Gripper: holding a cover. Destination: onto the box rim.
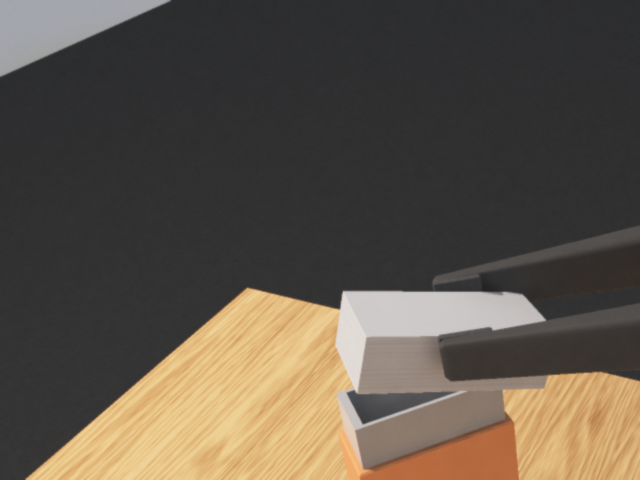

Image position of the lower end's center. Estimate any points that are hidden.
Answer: (437, 367)
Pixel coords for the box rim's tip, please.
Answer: (417, 386)
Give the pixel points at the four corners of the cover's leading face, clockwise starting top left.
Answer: (335, 345), (507, 343), (544, 389), (356, 394)
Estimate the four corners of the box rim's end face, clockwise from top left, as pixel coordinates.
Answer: (336, 393), (475, 346), (501, 379), (354, 430)
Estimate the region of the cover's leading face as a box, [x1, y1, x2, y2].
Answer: [335, 343, 544, 394]
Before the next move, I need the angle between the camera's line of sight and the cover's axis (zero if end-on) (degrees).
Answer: 59
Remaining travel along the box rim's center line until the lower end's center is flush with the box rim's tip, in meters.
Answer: 0.0236 m
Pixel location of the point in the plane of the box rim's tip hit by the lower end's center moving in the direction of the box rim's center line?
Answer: (446, 427)
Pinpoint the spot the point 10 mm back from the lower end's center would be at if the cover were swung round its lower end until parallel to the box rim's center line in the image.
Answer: (434, 339)
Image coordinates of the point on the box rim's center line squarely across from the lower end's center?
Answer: (408, 328)
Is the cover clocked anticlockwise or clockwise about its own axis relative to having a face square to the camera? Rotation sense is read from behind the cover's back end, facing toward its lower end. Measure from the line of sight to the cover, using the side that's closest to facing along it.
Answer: Anticlockwise
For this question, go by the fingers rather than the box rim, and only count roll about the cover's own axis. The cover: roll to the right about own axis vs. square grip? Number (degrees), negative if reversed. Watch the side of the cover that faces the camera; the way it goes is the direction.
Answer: 17
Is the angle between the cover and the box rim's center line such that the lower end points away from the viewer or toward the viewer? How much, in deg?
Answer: 6° toward
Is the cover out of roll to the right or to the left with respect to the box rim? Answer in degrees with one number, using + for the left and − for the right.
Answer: 4
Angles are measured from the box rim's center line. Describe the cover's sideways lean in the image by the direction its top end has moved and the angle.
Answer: Right, 17°
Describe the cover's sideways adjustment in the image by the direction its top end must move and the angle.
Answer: Left, 17°
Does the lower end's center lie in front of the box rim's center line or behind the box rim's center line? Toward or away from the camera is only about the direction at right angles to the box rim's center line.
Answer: In front
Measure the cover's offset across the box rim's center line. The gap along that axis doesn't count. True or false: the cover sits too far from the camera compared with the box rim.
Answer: False
